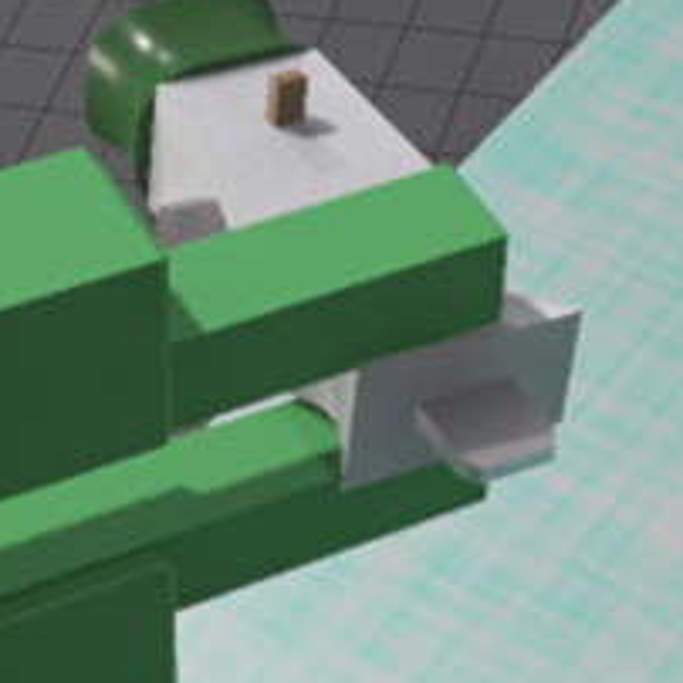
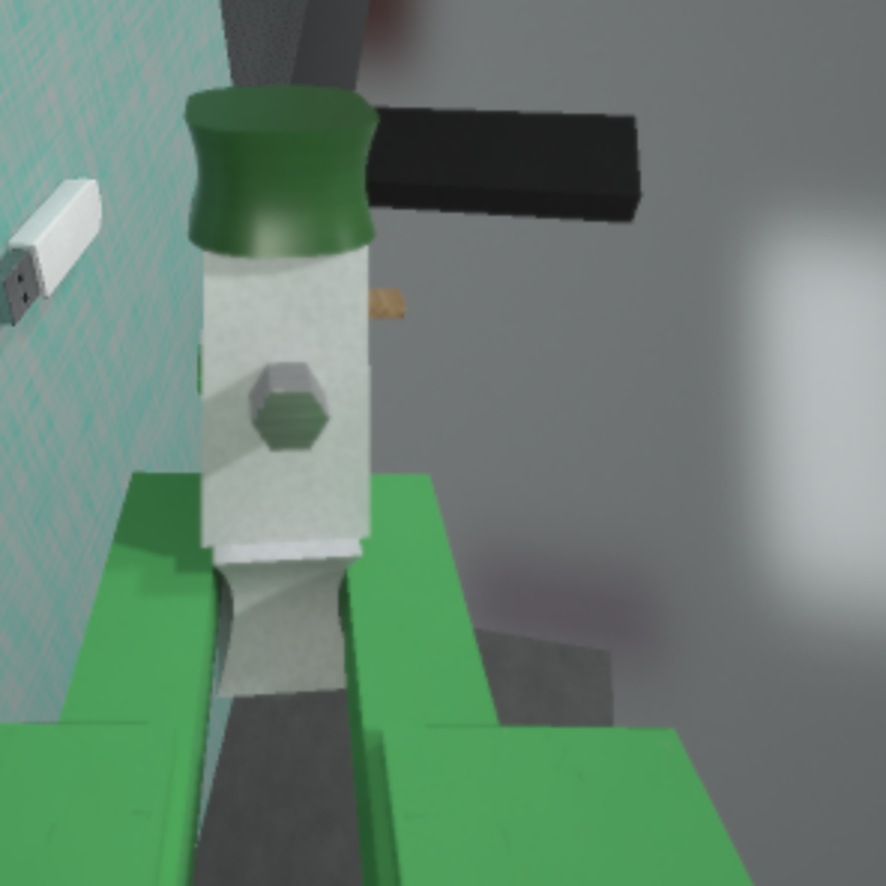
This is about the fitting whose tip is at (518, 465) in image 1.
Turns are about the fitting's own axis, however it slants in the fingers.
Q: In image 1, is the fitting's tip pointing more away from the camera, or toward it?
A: toward
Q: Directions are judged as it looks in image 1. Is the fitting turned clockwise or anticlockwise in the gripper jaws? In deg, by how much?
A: clockwise, 5 degrees
